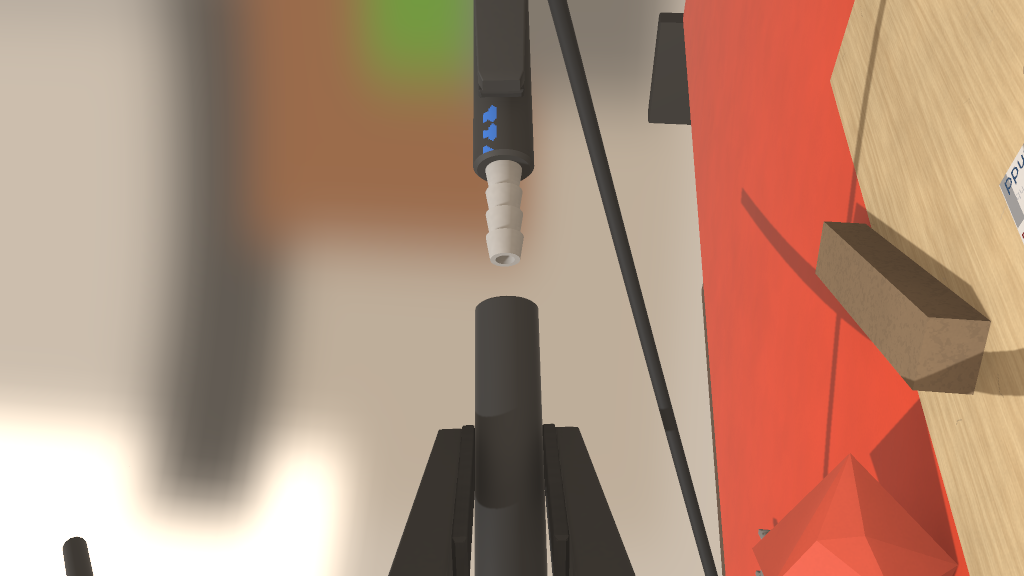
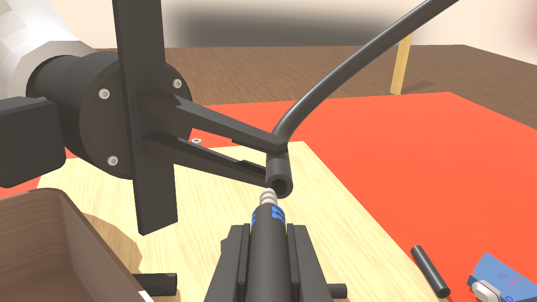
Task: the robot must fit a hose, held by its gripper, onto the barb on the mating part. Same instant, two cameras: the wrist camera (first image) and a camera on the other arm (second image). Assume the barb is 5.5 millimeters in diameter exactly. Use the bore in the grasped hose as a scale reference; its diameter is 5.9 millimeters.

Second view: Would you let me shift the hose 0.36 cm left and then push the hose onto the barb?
Yes. It's already straight, so go ahead.
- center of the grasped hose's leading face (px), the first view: (506, 308)
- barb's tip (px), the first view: (505, 259)
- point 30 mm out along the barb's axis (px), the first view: (508, 470)
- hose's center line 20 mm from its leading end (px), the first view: (508, 446)
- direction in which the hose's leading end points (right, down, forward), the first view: [-0.02, -0.90, 0.43]
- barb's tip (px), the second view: (268, 194)
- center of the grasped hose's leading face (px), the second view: (279, 186)
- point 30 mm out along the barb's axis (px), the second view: (268, 161)
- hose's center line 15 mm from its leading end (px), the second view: (278, 170)
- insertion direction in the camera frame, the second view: [0.00, 0.32, -0.95]
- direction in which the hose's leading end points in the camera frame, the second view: [0.00, 0.32, -0.95]
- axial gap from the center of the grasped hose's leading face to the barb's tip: 0.59 cm
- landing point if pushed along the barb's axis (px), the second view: (279, 194)
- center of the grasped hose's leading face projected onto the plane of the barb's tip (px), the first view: (506, 270)
